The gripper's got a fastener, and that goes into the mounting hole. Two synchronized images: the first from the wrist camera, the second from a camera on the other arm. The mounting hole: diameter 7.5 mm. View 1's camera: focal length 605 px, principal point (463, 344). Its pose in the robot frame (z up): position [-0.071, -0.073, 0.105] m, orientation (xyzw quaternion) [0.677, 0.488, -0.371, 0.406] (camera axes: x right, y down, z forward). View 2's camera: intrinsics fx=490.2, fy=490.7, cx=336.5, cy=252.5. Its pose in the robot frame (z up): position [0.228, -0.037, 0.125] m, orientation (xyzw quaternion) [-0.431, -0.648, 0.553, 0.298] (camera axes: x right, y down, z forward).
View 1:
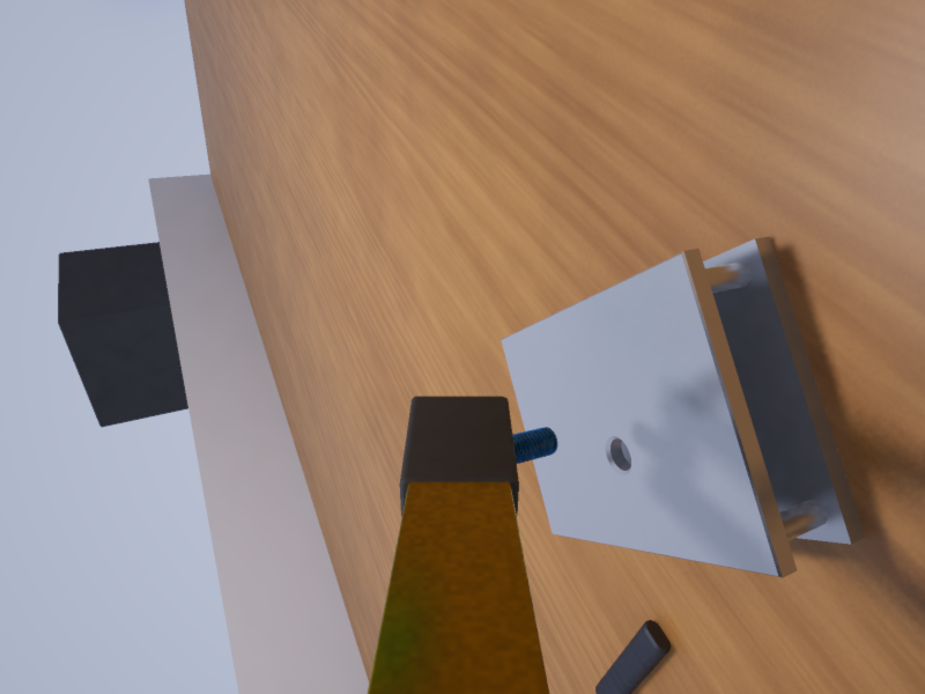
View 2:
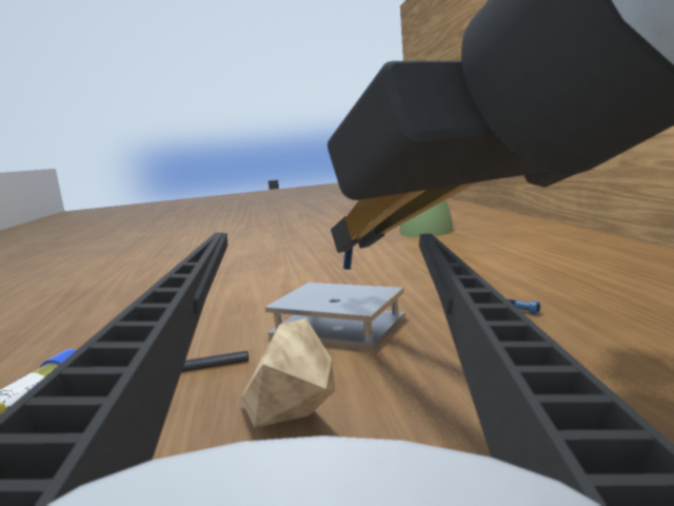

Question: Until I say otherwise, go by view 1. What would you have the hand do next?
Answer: Tilt the fastener's tail end 10.5 deg to the far side, pivoting on its tip. Shift the fastener 7.4 mm toward the bottom of the picture and 8.0 mm to the far side. Then slide it straight in.

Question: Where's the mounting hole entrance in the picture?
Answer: (618, 455)

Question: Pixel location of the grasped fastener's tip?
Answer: (548, 440)

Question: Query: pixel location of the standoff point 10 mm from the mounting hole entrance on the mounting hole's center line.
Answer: (582, 467)

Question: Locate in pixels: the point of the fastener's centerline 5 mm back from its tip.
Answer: (530, 445)

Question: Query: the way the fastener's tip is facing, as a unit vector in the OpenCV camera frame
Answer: [0.83, -0.10, 0.54]

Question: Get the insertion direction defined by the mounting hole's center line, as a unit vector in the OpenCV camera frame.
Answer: [0.90, -0.19, 0.39]

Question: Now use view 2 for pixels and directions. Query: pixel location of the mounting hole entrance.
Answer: (334, 300)

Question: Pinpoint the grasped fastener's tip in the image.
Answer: (346, 268)

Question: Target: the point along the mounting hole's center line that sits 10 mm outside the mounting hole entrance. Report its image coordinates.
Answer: (333, 286)

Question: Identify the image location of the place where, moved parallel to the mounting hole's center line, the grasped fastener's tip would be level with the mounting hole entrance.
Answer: (349, 297)

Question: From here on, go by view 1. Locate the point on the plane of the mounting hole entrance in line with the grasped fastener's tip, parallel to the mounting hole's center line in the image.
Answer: (626, 417)

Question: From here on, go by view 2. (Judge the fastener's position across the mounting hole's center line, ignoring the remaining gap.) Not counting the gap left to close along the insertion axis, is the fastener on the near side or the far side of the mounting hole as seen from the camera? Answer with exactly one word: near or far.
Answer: far

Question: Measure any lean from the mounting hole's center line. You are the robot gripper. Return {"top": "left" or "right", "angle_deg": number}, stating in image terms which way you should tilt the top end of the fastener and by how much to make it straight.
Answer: {"top": "left", "angle_deg": 10.4}

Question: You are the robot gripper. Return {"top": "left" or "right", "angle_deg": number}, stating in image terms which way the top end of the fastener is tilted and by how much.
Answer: {"top": "right", "angle_deg": 10.4}
